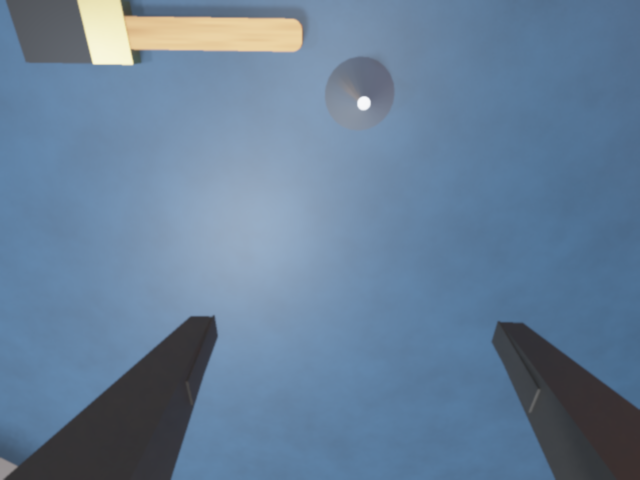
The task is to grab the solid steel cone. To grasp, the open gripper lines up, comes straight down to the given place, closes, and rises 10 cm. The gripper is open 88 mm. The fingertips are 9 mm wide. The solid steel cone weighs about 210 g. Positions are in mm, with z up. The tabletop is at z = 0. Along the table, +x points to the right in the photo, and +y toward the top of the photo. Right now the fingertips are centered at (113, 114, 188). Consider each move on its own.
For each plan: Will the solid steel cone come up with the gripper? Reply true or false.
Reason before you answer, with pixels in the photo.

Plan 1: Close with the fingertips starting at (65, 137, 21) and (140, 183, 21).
Open fingertips: (271, 133) and (387, 59)
Their height above the table: 21 mm
Way in: clear.
The fingers overlap it by 7 mm from their tips.
They only catch its edge, so the first finger pushes it aside.
Answer: false

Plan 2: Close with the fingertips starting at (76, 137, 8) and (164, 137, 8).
Open fingertips: (289, 129) and (413, 130)
Their height above the table: 8 mm
Way in: clear.
The fingers overlap it by 3 mm from their tips.
They only catch its edge, so the first finger pushes it aside.
Answer: false
